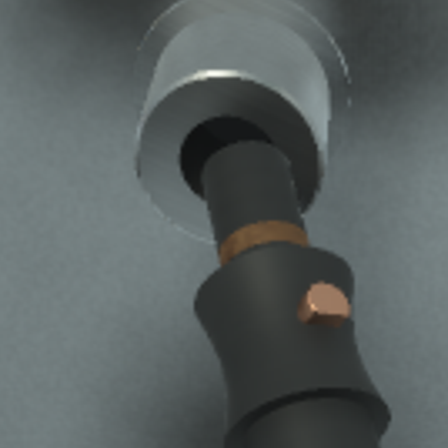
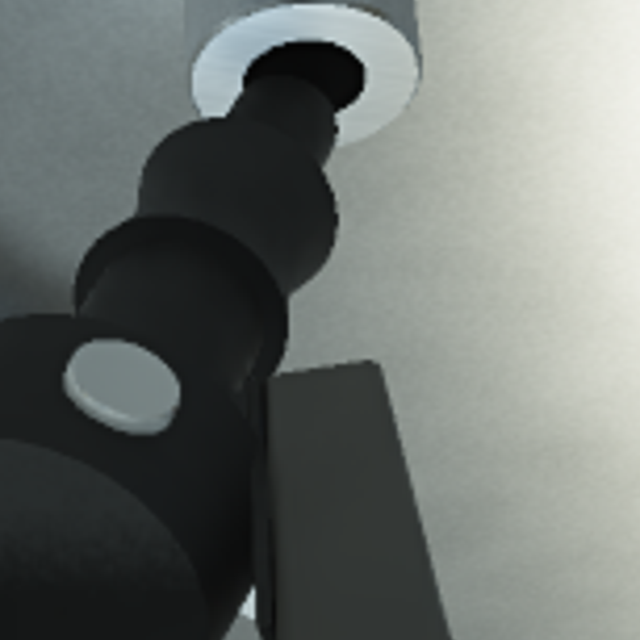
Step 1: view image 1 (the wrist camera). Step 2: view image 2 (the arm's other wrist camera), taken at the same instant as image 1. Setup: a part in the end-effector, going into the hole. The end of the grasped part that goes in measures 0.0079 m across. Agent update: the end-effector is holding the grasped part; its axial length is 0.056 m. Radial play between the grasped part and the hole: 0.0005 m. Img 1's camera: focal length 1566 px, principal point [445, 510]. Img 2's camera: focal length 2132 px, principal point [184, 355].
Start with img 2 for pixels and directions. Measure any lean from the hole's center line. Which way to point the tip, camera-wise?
Toward the camera.
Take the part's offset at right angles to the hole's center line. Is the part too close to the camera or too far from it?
Too far
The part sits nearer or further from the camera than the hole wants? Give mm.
Further, 0.9 mm.
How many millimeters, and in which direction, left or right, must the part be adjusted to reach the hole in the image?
1.6 mm, right
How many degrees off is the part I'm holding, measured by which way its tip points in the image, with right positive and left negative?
15°
